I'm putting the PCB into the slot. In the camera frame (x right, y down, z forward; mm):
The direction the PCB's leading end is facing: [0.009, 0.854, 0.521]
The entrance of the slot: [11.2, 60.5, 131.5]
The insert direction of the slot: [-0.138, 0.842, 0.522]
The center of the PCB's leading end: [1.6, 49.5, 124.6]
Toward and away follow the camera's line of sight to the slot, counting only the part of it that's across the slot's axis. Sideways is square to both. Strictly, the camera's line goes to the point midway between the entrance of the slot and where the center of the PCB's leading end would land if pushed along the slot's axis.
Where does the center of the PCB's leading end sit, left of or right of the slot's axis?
Left
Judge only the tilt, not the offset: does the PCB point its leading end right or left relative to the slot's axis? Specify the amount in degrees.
Right, 8 deg
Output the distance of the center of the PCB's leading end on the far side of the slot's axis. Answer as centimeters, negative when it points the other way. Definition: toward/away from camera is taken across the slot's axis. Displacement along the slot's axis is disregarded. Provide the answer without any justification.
-0.31
